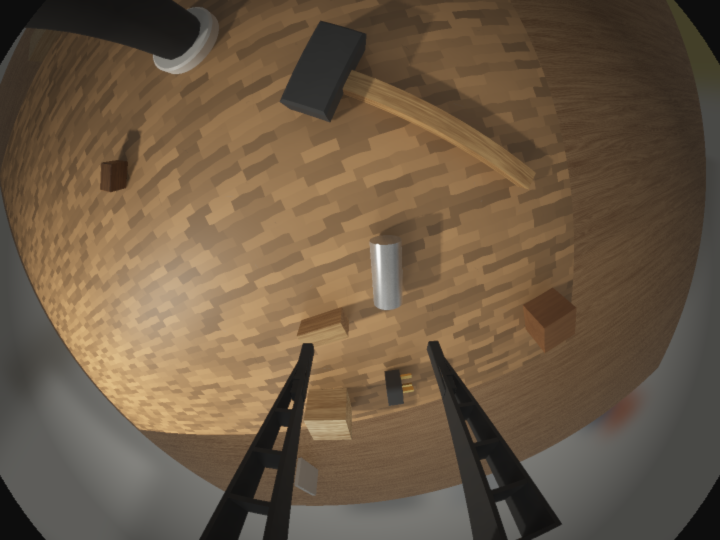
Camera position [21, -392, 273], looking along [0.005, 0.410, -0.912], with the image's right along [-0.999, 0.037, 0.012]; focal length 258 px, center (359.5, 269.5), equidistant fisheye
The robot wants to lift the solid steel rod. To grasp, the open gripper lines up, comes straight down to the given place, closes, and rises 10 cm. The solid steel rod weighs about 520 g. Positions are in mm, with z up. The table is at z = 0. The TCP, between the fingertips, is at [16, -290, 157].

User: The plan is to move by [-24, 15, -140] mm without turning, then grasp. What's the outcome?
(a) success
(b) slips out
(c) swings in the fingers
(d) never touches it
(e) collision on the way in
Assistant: a
